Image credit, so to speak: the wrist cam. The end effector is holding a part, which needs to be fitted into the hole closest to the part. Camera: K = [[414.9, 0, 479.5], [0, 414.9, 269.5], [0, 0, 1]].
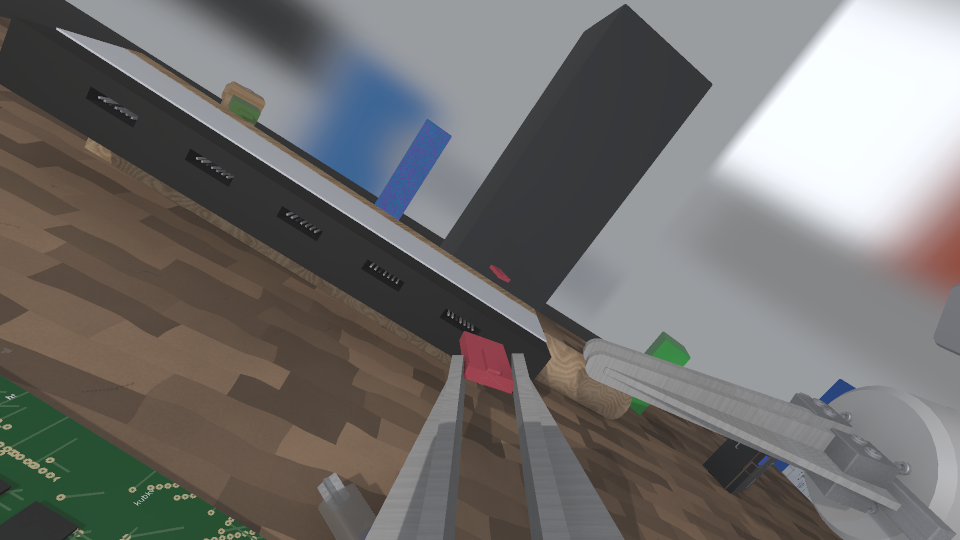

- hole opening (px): [460, 323]
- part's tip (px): [481, 342]
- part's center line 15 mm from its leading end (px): [486, 362]
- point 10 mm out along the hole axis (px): [459, 334]
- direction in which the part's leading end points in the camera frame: [-0.12, -0.34, 0.93]
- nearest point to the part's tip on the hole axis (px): [459, 332]
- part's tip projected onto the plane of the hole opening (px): [480, 333]
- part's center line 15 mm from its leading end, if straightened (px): [482, 360]

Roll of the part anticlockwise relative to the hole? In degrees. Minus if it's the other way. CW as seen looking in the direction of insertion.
9.7

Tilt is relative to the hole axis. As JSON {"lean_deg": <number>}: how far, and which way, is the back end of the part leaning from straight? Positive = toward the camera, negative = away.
{"lean_deg": -4.3}

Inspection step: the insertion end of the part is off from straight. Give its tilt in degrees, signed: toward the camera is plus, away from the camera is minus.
4.3°

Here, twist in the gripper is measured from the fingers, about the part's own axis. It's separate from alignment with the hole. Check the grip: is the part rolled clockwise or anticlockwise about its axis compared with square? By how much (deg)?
clockwise, 26.7°

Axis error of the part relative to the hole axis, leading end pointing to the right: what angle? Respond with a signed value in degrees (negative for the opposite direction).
-5.7

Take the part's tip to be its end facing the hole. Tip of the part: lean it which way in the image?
Right

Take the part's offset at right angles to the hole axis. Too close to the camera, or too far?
Too far.

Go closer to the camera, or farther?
Closer.

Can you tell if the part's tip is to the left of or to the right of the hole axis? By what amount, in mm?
right, 8 mm

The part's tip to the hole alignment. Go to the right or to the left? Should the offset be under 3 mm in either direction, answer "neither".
left
